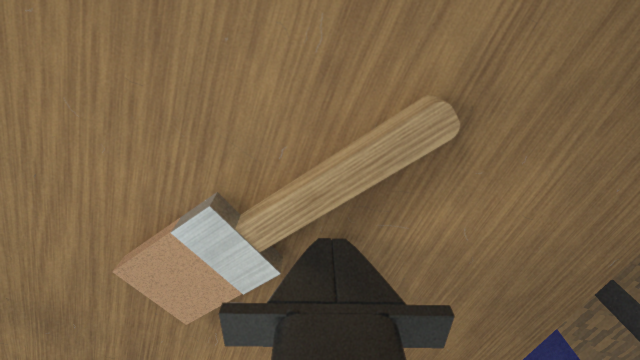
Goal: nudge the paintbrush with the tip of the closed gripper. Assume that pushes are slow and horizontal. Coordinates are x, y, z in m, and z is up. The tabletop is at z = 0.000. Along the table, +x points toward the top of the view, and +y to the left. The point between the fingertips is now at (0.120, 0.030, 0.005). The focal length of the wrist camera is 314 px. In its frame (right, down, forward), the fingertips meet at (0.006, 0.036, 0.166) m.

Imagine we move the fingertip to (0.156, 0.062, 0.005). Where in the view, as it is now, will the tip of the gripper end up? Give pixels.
(263, 189)

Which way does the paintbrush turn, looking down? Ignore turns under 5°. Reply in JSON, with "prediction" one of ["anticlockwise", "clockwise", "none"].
{"prediction": "anticlockwise"}

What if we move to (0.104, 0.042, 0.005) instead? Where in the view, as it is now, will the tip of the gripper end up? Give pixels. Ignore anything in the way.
(309, 270)

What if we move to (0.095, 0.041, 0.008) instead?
(311, 286)
